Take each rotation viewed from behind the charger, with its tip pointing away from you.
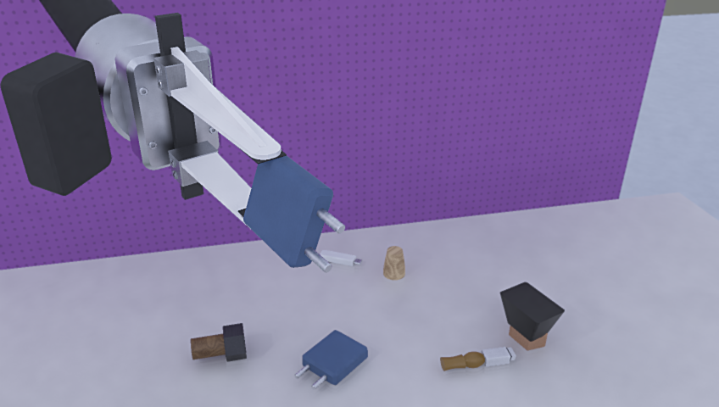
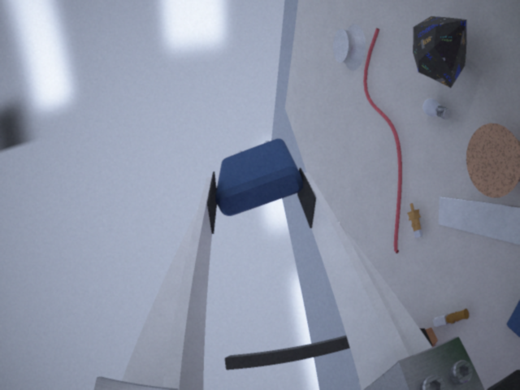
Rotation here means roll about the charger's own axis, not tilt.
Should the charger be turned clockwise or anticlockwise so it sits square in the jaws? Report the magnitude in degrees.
Clockwise, 20 degrees

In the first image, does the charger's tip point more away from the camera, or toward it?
Toward

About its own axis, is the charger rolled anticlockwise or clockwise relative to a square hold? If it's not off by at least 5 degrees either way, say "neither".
Anticlockwise
